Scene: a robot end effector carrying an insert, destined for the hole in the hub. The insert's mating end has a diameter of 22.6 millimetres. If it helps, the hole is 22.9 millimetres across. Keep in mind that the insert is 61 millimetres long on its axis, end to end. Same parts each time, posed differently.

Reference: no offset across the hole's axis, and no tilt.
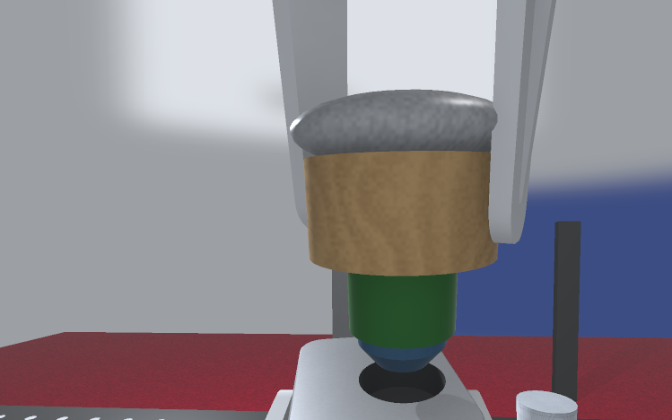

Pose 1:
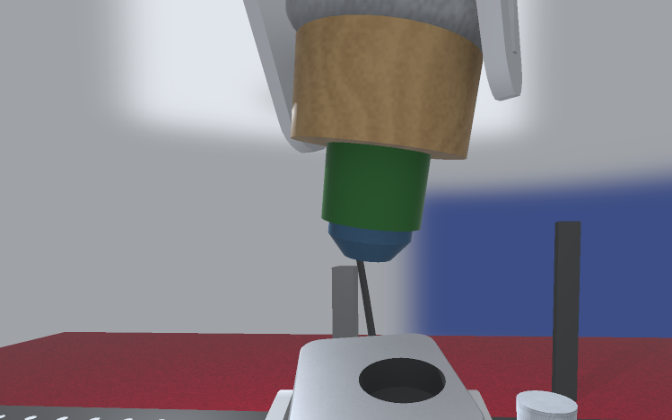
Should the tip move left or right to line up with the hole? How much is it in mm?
Right, 8.9 mm
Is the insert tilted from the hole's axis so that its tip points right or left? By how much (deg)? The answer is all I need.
Left, 7°
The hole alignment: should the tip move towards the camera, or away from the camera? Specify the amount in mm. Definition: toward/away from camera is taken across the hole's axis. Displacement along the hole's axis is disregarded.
Towards, 11.7 mm
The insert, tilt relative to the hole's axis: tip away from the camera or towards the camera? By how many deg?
Away, 1°
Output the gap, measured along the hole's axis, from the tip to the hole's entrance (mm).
30.6 mm

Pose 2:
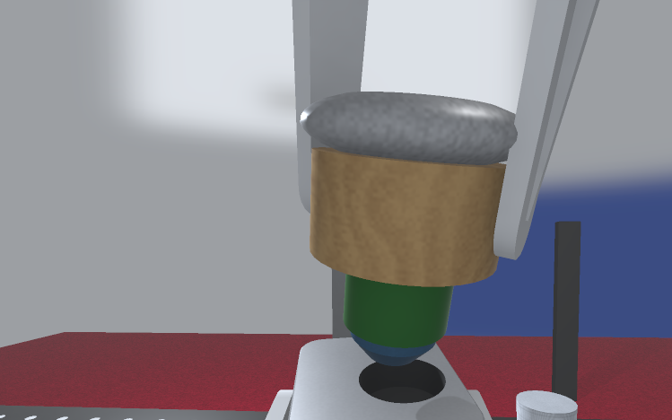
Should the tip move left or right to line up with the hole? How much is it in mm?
Right, 2.8 mm
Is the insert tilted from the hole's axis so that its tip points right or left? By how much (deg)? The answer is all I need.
Left, 6°
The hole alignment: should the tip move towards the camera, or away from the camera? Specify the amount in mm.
Towards, 3.0 mm
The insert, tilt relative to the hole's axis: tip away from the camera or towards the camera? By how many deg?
Away, 6°
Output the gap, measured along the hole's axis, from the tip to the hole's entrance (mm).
6.2 mm

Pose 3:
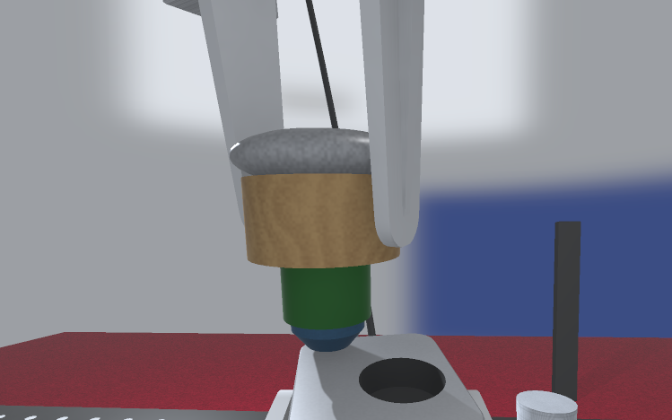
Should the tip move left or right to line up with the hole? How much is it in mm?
Right, 20.6 mm
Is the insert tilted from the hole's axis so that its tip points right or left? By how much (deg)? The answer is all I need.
0°
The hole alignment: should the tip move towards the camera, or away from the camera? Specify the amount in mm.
Towards, 20.2 mm
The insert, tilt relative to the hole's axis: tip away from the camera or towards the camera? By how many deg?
Towards, 2°
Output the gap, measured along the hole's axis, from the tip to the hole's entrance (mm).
1.5 mm

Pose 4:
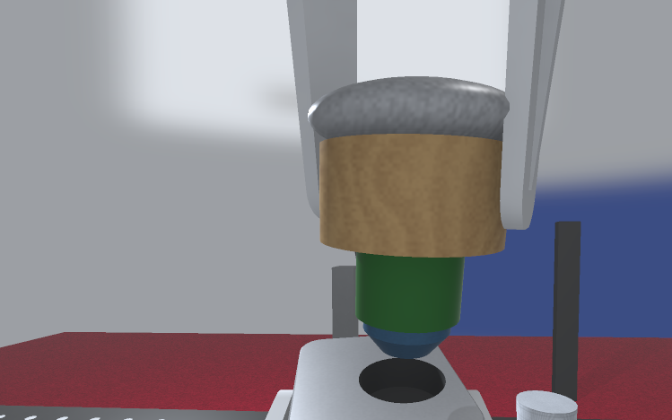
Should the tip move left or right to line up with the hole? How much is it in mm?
Left, 0.9 mm
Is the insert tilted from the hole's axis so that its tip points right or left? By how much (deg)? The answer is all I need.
Left, 2°
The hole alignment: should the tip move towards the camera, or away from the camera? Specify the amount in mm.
Towards, 1.8 mm
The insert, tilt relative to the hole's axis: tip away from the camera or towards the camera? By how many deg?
Towards, 1°
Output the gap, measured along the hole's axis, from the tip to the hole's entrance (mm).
7.9 mm

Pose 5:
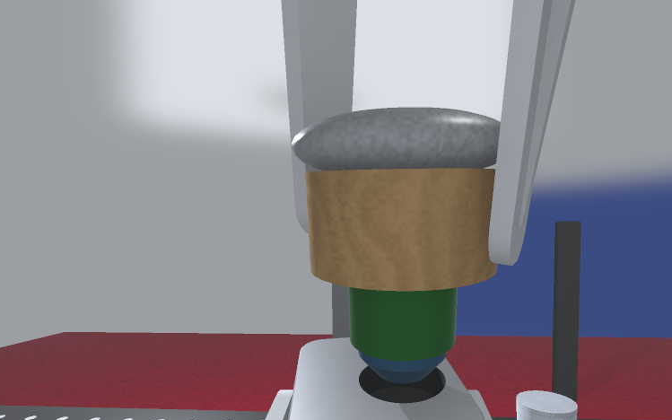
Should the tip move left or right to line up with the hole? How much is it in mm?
Left, 0.1 mm
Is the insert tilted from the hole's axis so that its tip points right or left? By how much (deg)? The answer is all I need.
0°
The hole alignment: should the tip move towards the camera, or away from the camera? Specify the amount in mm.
0.0 mm
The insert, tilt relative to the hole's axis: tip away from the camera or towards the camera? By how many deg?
0°
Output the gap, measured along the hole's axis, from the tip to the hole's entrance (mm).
2.4 mm

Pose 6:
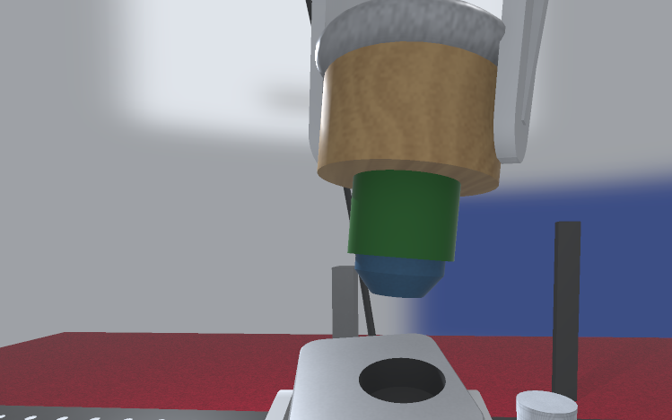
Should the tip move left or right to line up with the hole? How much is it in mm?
Right, 1.2 mm
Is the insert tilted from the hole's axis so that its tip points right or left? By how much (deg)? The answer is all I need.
Left, 5°
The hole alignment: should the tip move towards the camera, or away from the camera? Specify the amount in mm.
Towards, 1.5 mm
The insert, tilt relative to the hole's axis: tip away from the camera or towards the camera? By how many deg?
Towards, 11°
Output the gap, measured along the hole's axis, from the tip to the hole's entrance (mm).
22.6 mm

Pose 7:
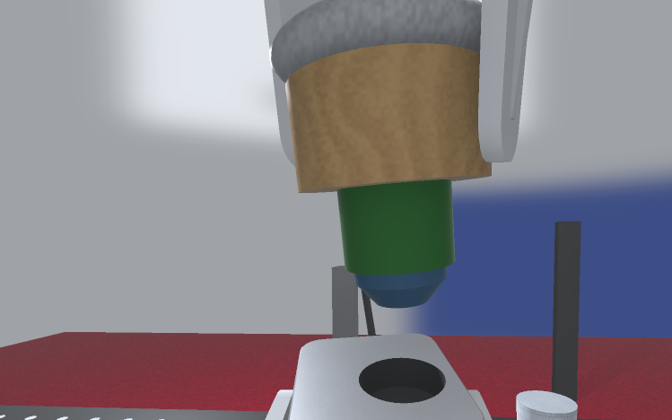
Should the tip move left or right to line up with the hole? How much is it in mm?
Left, 0.1 mm
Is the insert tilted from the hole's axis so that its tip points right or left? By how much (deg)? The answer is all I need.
Right, 4°
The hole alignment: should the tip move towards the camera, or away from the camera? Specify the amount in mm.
0.0 mm
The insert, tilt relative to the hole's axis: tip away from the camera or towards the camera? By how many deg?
Towards, 2°
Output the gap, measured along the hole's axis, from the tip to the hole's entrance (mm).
21.6 mm
